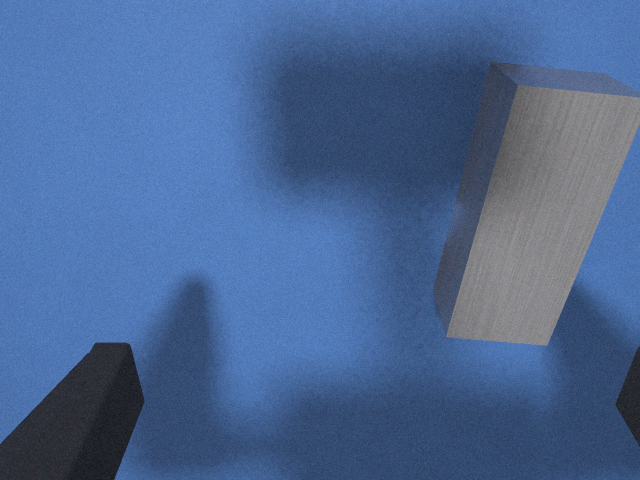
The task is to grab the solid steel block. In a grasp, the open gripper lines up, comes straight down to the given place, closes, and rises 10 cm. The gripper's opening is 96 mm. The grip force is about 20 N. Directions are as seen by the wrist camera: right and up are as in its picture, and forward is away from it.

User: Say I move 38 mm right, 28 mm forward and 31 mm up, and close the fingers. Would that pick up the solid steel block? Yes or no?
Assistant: Yes

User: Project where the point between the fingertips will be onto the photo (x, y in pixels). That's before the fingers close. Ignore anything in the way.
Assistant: (520, 222)

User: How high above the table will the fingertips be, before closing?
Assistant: 17 mm

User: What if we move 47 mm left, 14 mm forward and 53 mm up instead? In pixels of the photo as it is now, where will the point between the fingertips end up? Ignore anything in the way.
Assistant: (165, 122)

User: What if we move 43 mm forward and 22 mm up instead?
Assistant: (362, 254)
